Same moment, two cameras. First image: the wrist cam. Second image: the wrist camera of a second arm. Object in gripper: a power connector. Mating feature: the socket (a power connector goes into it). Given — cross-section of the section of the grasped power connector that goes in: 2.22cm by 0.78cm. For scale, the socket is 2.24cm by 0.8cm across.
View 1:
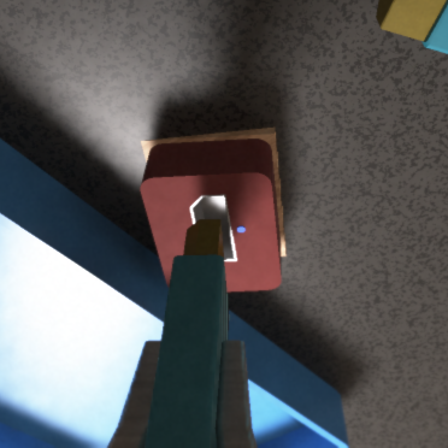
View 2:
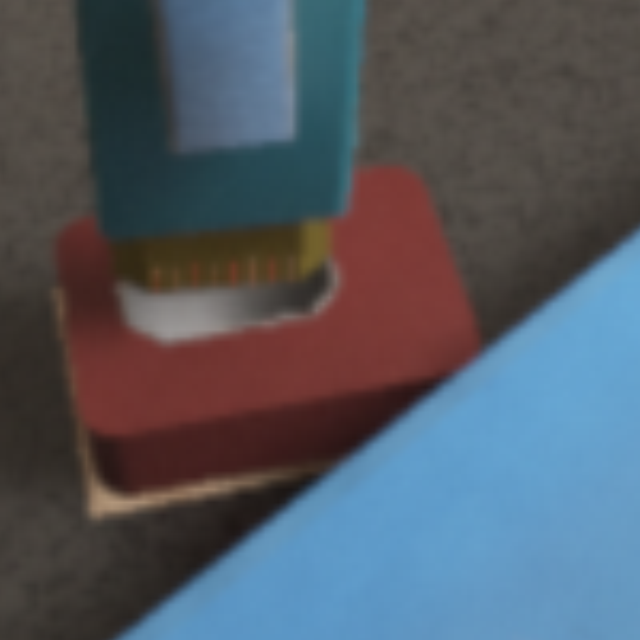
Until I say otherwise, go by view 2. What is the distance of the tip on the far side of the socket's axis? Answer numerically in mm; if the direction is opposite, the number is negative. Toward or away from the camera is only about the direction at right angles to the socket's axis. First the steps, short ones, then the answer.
View 2: tip at (220, 260), socket at (231, 297)
View 1: tip at (206, 250), socket at (213, 229)
Let g be the gap along the axis, d the offset away from view 2's camera, and s the offset to the right in view 2
s ≈ -0.9 mm
In view 2 it looks 3.8 mm out along the axis: 0.63 g + 0.77 d = 3.8
In view 1 it looks -1.0 mm across the axis (right is positive): 1.0 d + 0.08 s = -1.0
Solving: g = 7.2 mm, d = -0.9 mm
Answer: -0.9
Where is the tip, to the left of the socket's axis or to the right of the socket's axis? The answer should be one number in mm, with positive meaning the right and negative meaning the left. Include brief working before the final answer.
Tip at (220, 260), socket at (231, 297)
Gap along the axis ≈ 7.1 mm
Pushed straight in, it lands at (224, 304)
Its miss has a component of 8.2 px to the left
Scale that way ≈ 9.41 px/mm
Offset = 8.2 / 9.41 = 0.9 mm
Answer: -0.9
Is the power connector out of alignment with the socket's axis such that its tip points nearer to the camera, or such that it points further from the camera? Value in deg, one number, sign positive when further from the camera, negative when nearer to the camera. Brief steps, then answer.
If it were straight, the power connector would be seen about 41° from end-on
It's seen about 41° from end-on
Its back end leans 41 - 41 = 0°
Answer: 0
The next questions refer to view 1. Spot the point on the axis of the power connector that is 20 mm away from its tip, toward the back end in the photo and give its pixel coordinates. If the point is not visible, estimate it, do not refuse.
(198, 328)
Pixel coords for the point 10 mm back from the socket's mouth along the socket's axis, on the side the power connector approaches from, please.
(209, 262)
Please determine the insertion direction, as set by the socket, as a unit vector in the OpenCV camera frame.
[0.00, -0.61, 0.79]
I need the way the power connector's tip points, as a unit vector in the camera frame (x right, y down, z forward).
[0.00, -0.64, 0.77]
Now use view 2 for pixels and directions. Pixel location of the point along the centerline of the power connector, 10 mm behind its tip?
(219, 193)
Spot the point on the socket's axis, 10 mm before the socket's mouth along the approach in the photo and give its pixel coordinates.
(227, 235)
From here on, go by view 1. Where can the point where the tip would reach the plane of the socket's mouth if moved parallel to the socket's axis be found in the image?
(209, 227)
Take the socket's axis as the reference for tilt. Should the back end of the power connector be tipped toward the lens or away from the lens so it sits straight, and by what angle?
Toward the lens, 2°
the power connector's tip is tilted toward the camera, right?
yes
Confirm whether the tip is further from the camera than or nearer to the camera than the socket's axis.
nearer
